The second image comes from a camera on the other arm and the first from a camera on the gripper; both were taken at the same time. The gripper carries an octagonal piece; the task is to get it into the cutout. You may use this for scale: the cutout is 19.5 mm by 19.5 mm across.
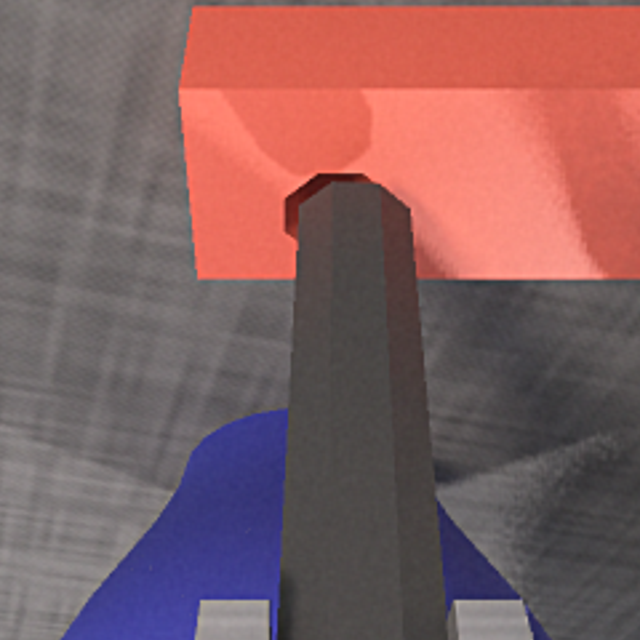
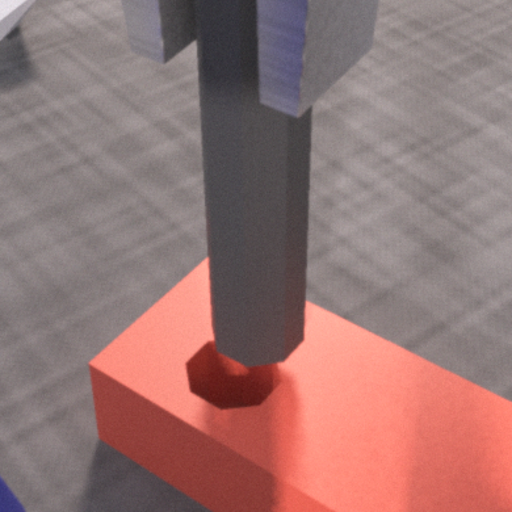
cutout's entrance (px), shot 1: (338, 215)
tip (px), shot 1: (353, 224)
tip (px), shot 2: (257, 333)
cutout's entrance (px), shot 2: (233, 372)
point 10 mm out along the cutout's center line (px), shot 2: (233, 339)
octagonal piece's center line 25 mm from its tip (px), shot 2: (256, 240)
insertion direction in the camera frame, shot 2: [0.01, 0.75, 0.66]
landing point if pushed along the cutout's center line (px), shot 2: (256, 359)
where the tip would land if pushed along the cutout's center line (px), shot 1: (351, 191)

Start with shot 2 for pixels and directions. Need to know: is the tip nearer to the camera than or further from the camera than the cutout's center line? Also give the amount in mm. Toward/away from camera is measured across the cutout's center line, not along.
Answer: 3.7 mm further

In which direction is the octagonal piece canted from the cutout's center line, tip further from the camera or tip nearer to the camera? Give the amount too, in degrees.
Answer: 1° nearer

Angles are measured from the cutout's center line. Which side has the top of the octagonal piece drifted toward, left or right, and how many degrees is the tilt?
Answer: Left, 2°

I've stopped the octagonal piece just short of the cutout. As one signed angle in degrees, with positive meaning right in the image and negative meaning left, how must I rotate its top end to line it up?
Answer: 2°

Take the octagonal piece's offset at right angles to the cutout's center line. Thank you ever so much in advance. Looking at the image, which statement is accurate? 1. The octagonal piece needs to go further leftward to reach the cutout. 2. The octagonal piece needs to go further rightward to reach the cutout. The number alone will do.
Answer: 1
